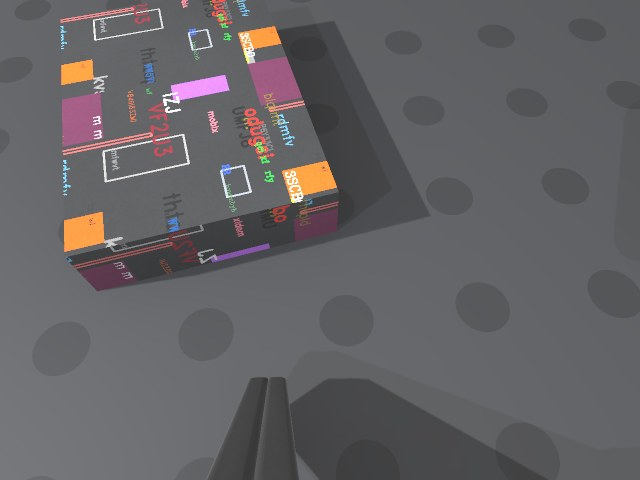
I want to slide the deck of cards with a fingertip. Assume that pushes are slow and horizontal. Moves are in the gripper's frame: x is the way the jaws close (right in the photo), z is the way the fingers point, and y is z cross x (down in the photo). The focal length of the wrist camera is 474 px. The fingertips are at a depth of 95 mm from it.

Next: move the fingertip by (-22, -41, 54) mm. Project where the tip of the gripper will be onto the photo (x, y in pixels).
(198, 142)

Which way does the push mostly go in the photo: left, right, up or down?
up

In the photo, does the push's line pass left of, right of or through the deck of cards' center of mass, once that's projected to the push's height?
Through it

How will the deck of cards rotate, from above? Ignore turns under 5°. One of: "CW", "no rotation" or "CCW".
no rotation

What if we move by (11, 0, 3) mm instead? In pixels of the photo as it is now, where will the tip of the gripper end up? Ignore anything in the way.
(326, 387)
